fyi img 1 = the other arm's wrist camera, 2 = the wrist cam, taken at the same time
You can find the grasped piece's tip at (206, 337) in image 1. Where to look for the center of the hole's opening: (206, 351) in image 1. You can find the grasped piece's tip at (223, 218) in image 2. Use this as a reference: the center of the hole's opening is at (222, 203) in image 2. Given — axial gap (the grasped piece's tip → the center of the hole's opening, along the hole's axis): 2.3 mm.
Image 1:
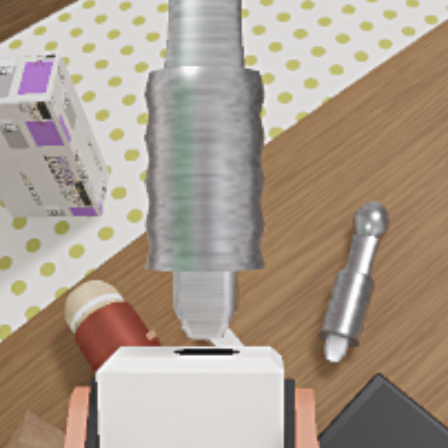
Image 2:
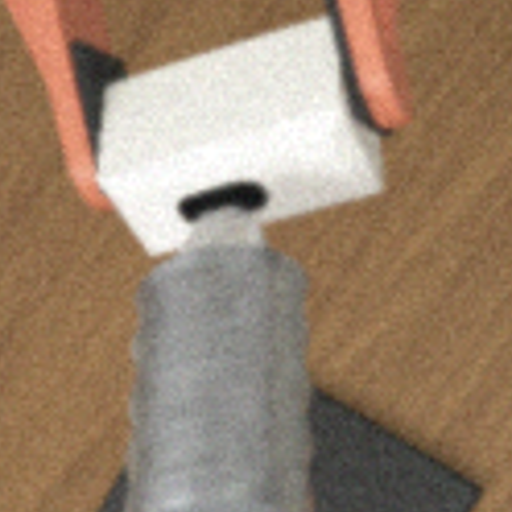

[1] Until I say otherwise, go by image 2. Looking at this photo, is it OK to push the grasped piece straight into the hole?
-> Yes. It's lined up and straight, so push it straight in.
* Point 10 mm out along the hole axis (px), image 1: (206, 285)
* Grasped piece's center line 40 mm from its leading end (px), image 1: (204, 69)
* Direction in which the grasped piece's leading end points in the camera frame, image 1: [0.00, 0.99, 0.15]
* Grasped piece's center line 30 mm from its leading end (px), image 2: (218, 455)
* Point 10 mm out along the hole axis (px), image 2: (220, 274)
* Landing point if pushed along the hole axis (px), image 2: (223, 203)
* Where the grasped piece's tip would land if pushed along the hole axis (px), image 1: (206, 351)
